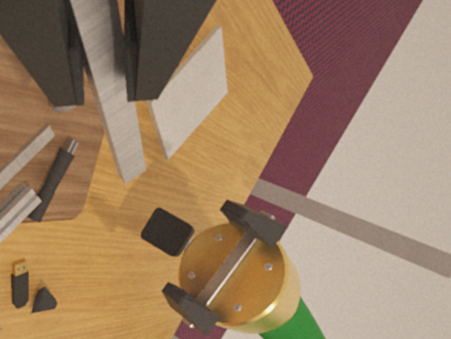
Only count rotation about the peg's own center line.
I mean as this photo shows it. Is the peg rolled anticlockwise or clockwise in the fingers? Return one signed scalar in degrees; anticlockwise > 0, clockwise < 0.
30
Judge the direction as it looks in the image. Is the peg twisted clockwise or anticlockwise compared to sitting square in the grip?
anticlockwise
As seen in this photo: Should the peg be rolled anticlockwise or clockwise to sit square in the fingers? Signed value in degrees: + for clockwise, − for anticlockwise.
30
